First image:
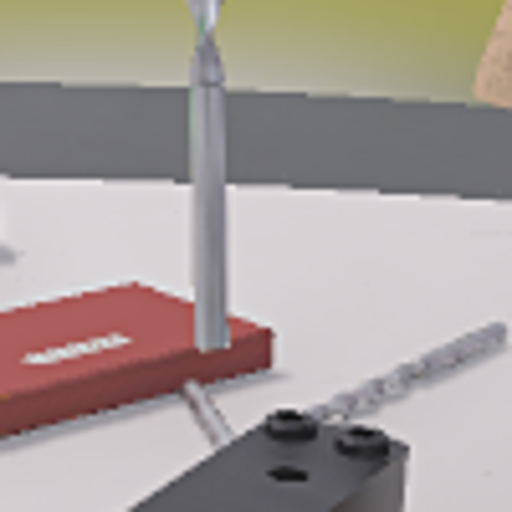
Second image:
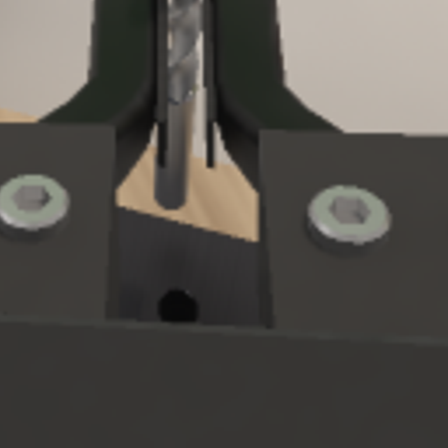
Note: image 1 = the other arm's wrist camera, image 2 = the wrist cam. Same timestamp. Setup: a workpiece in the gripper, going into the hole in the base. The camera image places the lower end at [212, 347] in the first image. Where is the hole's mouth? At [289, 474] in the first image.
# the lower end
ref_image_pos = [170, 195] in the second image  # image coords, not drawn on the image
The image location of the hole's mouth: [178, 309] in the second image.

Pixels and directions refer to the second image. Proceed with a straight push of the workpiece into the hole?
No. Tilt the workpiece's upper end 2° left and 5° down in the image, pivoting on its lower end. Move the workpiece 0.0088 m down in the image. Then guide it straight in.
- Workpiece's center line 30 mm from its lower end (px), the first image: [205, 57]
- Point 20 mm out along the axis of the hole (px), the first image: [302, 290]
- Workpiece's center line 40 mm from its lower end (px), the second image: [180, 20]
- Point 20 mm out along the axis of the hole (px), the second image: [176, 265]
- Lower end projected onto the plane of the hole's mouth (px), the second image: [172, 227]
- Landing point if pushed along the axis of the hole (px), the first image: [205, 464]
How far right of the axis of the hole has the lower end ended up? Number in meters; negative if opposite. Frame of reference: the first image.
-0.0087
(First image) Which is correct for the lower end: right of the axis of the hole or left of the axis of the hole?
Left
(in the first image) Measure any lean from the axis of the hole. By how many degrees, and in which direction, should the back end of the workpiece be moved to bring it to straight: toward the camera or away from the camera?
3°, toward the camera
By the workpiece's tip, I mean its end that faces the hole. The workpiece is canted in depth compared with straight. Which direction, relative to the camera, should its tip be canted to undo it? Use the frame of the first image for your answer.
Away from the camera
